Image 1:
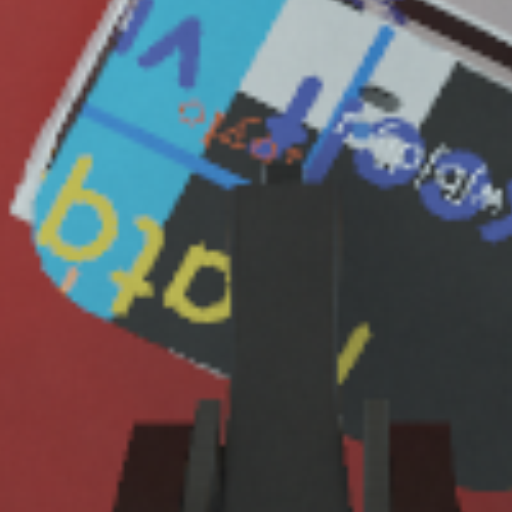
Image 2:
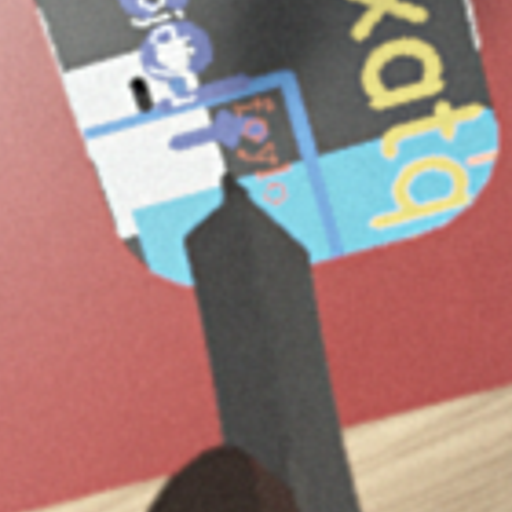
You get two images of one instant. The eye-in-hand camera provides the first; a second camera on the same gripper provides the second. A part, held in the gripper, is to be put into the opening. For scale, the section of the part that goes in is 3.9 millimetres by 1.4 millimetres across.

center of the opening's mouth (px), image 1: (380, 98)
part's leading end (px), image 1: (284, 170)
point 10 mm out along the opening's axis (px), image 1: (381, 135)
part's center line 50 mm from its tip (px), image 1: (284, 442)
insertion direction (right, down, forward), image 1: [0.00, -0.28, 0.96]
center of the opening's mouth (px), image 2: (141, 94)
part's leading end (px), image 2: (234, 185)
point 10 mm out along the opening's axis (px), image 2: (147, 141)
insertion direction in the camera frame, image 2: [-0.03, -0.45, 0.89]
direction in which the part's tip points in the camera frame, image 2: [-0.02, -0.42, 0.91]
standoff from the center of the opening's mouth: 0.011 m
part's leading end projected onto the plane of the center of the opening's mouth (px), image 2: (223, 130)
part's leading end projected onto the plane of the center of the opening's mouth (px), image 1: (288, 126)
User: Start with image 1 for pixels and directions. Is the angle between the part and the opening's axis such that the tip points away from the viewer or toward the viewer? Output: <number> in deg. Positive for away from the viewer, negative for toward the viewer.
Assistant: -1
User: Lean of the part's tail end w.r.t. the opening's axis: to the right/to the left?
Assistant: right
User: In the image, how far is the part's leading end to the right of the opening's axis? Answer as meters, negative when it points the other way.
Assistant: -0.009
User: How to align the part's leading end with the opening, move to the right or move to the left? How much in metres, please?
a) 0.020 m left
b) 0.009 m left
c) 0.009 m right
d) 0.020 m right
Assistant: c
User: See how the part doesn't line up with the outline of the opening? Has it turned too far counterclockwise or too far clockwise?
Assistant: counterclockwise
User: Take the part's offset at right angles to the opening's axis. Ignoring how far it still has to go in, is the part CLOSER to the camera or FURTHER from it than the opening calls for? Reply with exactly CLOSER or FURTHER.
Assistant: FURTHER
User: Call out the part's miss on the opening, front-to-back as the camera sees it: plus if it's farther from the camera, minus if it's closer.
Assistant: +3 mm
